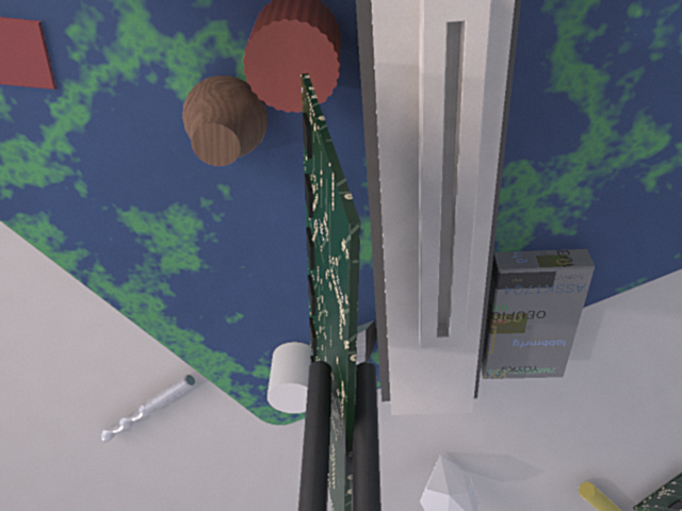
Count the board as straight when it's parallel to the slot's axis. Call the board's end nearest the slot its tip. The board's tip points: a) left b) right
a
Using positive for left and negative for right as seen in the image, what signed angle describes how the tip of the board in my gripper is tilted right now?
11°
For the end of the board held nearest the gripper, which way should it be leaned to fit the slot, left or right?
left
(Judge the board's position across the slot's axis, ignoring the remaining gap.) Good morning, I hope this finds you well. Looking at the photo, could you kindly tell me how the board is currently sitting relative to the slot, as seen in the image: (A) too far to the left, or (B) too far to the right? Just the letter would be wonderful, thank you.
A
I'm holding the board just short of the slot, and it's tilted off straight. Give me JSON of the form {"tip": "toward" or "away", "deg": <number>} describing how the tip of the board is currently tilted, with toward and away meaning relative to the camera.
{"tip": "away", "deg": 4}
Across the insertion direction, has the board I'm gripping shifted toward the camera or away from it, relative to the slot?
It has shifted away from the camera.
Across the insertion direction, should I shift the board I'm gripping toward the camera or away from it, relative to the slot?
I should shift it toward the camera.
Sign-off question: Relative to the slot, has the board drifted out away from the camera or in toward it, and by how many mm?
Out away from the camera, 5.6 mm
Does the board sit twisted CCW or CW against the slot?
It sits twisted 5° CW.
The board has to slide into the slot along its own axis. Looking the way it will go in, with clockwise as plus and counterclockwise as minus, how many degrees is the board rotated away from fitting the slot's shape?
+5°
